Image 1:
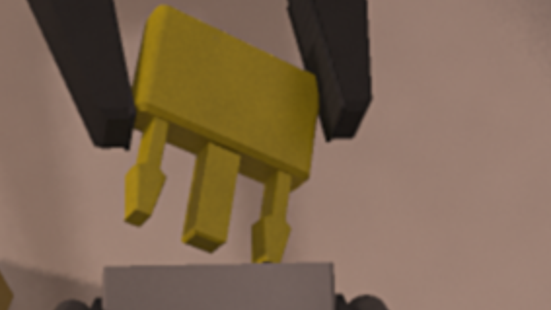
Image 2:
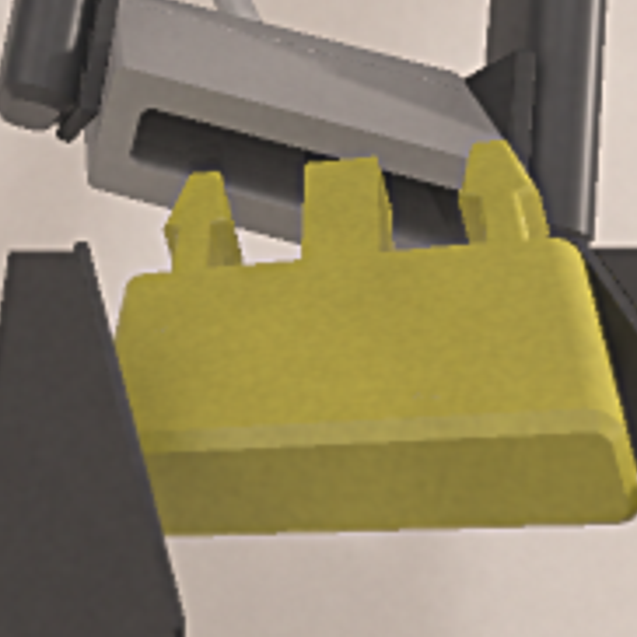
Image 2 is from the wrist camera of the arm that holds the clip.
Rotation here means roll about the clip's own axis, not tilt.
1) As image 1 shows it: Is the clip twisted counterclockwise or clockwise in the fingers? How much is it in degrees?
16° clockwise
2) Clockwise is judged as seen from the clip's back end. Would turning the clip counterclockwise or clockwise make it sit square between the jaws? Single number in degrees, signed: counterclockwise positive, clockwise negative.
-16
